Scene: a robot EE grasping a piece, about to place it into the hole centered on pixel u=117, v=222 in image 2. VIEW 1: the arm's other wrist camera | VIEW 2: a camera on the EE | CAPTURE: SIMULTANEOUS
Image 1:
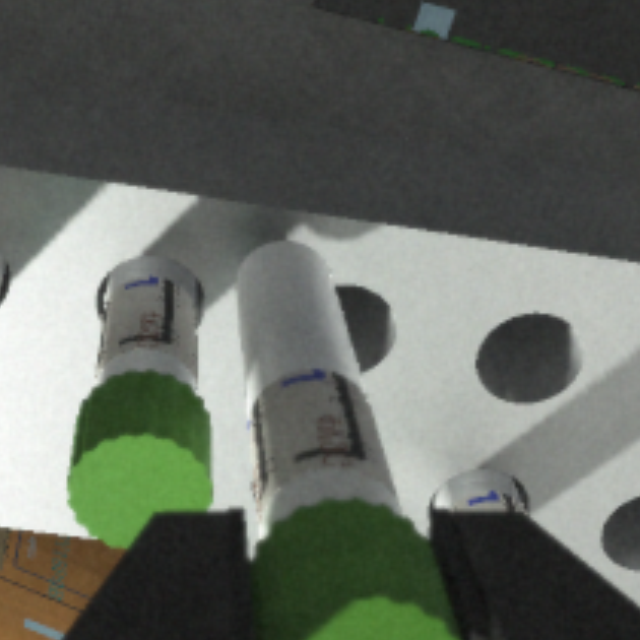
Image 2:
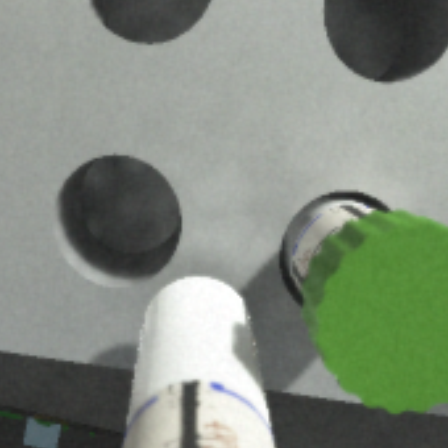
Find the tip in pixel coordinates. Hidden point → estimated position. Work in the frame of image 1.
[283, 282]
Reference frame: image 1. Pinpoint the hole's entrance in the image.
[342, 331]
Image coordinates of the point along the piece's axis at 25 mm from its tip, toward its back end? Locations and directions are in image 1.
[301, 377]
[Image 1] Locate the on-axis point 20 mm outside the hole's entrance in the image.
[362, 420]
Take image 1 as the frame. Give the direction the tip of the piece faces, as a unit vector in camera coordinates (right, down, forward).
[0.00, -0.33, 0.94]
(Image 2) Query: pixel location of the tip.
[197, 329]
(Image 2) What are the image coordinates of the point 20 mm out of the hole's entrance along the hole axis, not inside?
[103, 243]
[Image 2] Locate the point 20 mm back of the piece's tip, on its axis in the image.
[197, 390]
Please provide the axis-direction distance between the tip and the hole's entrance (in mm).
6.3
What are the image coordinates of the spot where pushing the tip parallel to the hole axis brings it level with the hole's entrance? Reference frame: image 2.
[196, 318]
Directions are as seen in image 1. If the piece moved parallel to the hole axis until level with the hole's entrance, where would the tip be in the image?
[279, 259]
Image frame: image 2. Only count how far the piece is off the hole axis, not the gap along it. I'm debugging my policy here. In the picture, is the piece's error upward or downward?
Downward
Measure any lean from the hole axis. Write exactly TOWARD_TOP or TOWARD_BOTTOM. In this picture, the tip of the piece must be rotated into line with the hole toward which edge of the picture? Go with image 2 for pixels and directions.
TOWARD_BOTTOM
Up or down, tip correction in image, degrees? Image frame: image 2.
Down 5.4°
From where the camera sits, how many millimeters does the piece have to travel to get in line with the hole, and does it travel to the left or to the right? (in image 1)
6.5 mm, to the right
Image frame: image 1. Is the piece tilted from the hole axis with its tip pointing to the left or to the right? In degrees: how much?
1.4 deg left
